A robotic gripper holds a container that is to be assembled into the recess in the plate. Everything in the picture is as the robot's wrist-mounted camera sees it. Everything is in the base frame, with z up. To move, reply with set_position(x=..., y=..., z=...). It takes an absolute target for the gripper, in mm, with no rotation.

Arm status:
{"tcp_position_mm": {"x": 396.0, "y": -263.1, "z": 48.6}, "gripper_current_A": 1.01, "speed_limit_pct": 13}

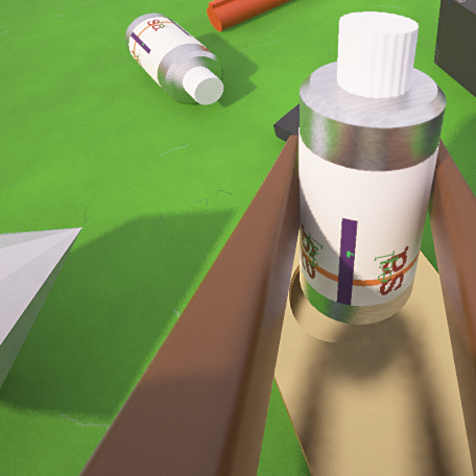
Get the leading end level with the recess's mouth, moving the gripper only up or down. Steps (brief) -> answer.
Now at {"x": 396.0, "y": -263.1, "z": 48.6}
Move by {"x": 0.0, "y": 0.0, "z": -18.2}
x: 396.0 + 0.0 = 396.0
y: -263.1 + 0.0 = -263.1
z: 48.6 - 18.2 = 30.4
So: set_position(x=396.0, y=-263.1, z=30.4)
